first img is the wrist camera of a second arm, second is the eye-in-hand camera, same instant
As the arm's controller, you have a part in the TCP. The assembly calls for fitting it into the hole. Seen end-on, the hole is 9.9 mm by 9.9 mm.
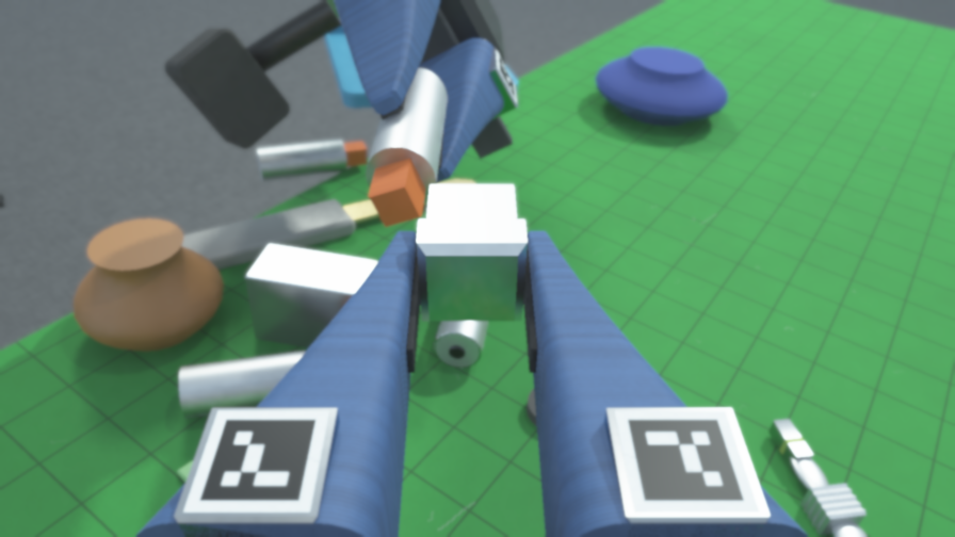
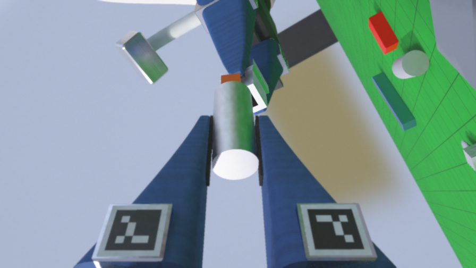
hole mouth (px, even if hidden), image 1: (471, 217)
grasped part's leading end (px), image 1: (394, 207)
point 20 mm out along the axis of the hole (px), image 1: (471, 169)
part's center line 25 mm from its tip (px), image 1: (406, 151)
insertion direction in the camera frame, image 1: [0.00, 0.65, -0.76]
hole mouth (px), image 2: (245, 101)
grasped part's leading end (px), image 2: (231, 81)
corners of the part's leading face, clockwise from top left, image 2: (221, 75), (239, 72), (241, 87), (224, 89)
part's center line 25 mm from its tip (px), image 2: (233, 113)
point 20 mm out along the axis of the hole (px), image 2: (247, 125)
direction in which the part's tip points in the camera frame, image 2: [-0.03, -0.67, 0.74]
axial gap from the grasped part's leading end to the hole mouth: 5.0 mm
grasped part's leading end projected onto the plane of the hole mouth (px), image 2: (231, 76)
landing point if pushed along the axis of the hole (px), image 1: (393, 220)
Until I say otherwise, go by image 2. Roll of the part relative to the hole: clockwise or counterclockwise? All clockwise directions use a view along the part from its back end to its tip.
clockwise
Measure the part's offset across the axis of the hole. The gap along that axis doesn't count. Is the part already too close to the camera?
Yes
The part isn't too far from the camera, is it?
No, it isn't.
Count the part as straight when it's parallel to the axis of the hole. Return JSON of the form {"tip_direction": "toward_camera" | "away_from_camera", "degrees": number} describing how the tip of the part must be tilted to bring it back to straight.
{"tip_direction": "away_from_camera", "degrees": 2}
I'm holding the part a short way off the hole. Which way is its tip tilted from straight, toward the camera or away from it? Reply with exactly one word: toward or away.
toward
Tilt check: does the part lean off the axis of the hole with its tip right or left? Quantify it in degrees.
1° left
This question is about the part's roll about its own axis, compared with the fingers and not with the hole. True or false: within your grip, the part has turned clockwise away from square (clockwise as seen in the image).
False
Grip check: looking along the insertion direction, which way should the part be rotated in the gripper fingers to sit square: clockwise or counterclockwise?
Clockwise
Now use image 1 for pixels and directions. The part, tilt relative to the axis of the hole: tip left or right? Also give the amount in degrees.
2° left
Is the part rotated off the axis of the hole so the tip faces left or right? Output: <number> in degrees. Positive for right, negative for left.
-2
